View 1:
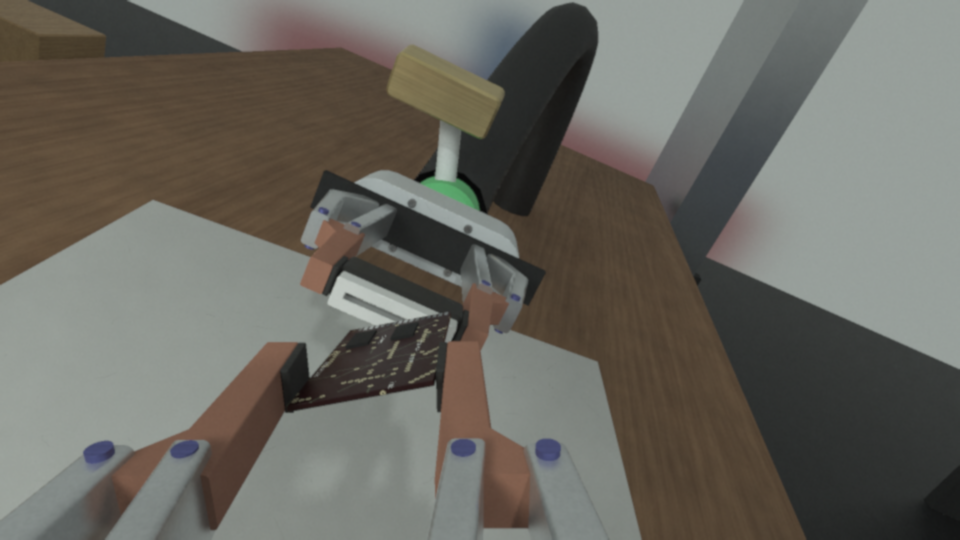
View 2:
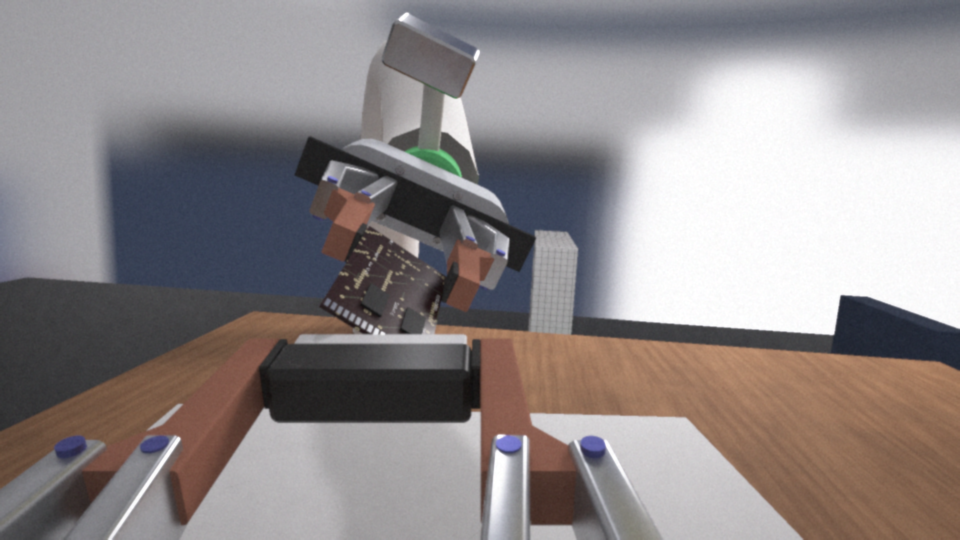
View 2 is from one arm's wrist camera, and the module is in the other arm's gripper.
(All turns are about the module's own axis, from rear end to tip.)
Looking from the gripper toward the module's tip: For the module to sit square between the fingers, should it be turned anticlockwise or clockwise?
clockwise
